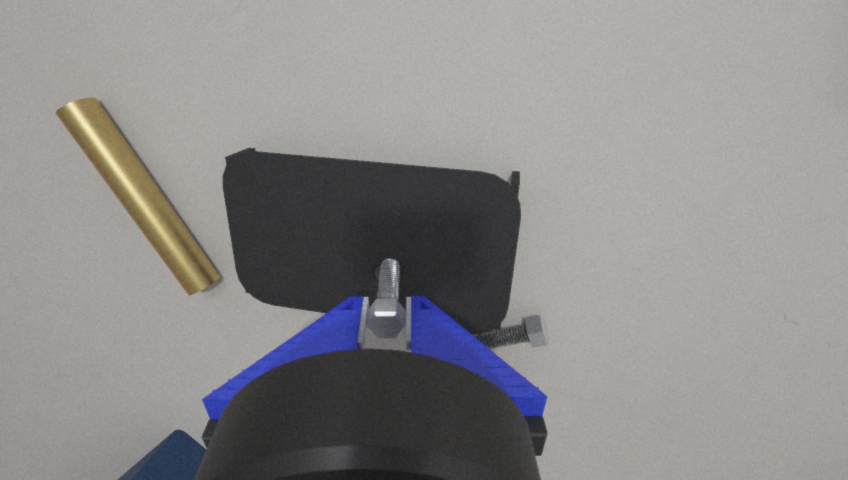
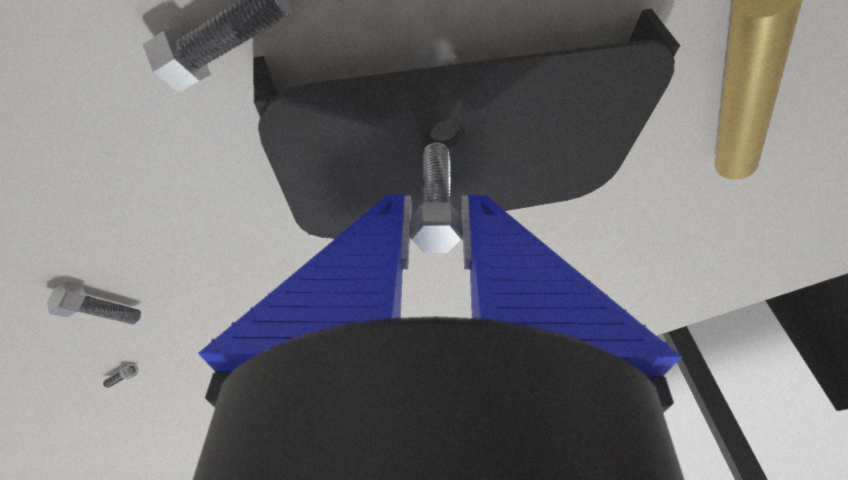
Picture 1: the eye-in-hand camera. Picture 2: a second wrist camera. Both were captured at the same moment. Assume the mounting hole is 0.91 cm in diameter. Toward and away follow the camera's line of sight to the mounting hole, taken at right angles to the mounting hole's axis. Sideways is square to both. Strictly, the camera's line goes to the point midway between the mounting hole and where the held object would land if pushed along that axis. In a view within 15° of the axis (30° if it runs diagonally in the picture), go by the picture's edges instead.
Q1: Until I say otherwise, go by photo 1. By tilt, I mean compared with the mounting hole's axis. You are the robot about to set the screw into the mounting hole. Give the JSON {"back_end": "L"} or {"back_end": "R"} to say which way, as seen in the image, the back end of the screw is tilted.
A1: {"back_end": "R"}
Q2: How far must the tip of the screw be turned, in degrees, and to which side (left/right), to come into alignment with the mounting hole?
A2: 15 degrees, right
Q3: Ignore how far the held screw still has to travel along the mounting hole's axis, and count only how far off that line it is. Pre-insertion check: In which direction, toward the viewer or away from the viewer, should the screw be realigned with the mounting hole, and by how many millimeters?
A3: Away from the viewer, 7 mm
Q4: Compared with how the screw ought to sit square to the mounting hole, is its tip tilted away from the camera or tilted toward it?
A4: Toward it
